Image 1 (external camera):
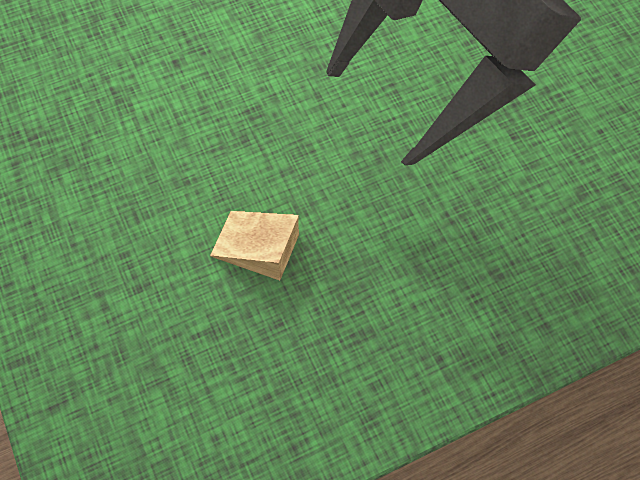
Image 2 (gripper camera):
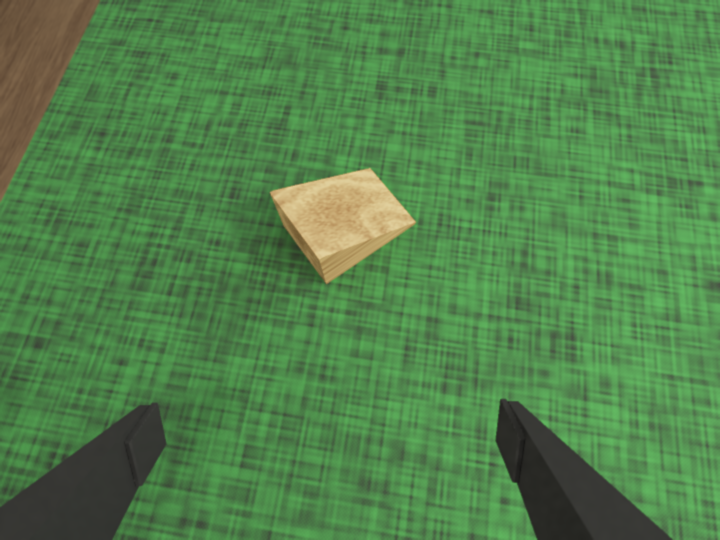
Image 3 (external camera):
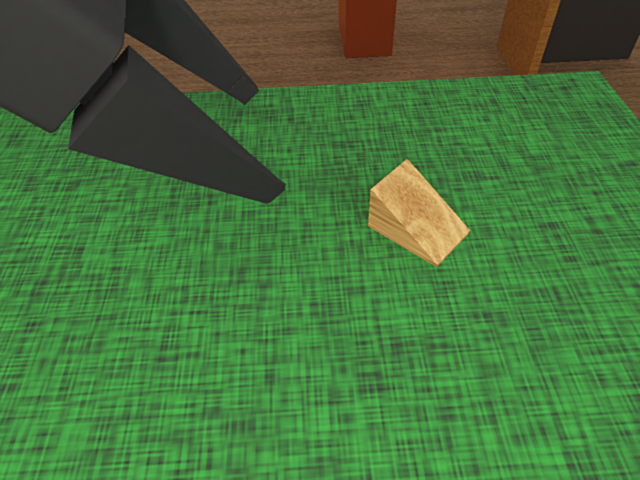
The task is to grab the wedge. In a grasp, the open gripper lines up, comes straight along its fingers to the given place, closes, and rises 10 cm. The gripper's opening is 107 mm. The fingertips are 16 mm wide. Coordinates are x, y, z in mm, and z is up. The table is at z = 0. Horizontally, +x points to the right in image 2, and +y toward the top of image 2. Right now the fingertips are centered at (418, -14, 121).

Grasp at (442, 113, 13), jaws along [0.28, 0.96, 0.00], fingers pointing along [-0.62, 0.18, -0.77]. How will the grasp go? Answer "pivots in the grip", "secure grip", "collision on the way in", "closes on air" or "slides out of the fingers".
slides out of the fingers

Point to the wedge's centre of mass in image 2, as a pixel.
(334, 223)
